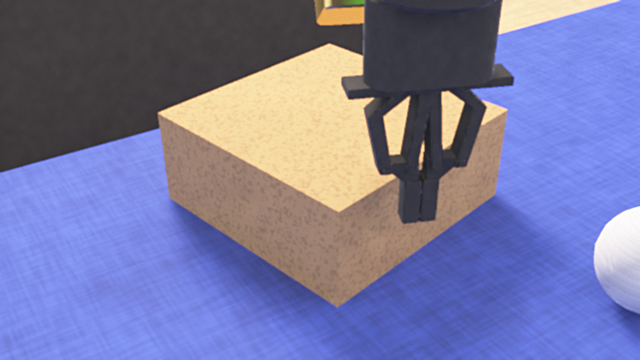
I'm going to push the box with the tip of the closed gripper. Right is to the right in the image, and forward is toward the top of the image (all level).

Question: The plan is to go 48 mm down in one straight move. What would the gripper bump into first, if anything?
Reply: Nothing
